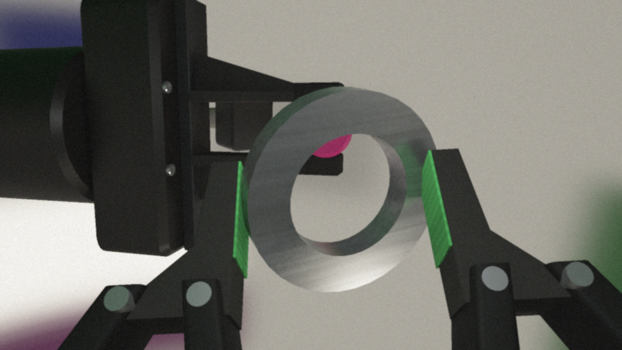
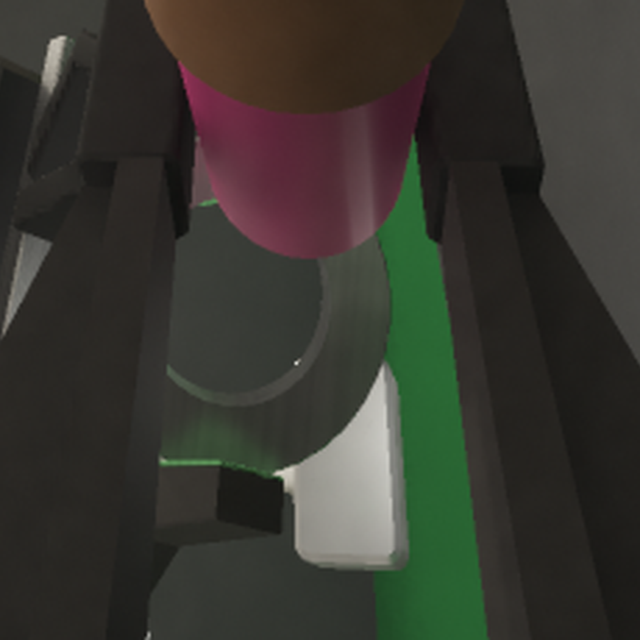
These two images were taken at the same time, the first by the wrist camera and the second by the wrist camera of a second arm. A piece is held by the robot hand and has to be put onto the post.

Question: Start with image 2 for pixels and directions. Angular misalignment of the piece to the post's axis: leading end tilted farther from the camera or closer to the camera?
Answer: closer
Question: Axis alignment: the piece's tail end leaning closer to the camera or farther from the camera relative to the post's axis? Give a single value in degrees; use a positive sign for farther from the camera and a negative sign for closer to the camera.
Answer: 20.2
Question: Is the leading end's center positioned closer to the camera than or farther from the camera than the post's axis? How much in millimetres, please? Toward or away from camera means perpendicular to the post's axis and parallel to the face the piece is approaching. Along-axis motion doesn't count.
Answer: 0 mm
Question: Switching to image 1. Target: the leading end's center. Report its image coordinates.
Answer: [337, 186]
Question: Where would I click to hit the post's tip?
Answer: [325, 131]
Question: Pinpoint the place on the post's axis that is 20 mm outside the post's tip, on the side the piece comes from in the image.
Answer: [330, 133]
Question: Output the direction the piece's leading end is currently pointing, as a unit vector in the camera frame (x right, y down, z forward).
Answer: [-0.37, -0.28, 0.89]
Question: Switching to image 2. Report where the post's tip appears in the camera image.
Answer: [304, 159]
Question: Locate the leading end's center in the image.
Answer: [236, 298]
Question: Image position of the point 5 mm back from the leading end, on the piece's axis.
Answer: [233, 293]
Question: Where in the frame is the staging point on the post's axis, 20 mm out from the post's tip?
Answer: [305, 211]
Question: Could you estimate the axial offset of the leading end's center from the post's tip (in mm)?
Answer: 61 mm
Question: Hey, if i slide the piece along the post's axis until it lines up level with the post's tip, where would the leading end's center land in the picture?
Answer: [202, 176]
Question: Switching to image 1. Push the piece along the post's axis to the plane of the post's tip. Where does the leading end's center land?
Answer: [320, 159]
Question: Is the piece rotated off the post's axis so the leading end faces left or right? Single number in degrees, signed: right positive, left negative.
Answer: -18.9
